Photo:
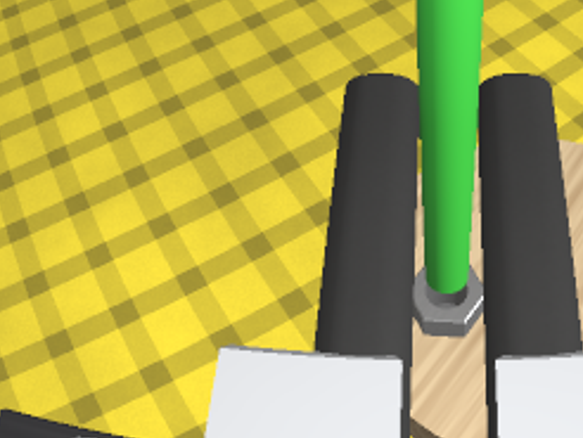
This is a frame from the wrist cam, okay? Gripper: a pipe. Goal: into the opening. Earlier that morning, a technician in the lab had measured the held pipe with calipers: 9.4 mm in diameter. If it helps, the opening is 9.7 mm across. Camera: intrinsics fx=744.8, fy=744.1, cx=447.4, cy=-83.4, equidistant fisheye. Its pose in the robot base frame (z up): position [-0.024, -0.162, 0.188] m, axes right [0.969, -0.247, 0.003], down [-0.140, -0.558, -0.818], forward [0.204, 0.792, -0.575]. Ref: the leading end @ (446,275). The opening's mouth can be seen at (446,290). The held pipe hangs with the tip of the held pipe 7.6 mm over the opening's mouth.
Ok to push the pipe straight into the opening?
Yes. It's lined up and straight, so push it straight in.
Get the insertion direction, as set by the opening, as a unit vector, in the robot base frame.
[0.00, 0.00, -1.00]
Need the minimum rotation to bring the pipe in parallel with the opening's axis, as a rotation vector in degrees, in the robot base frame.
[0, 0, 0]
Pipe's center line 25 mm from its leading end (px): (447,217)
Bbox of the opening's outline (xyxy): [425, 272, 467, 308]
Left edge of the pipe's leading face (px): (425,274)
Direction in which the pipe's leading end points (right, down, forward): [-0.01, 0.82, 0.58]
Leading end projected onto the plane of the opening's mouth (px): (446,289)
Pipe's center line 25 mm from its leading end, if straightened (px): (446,217)
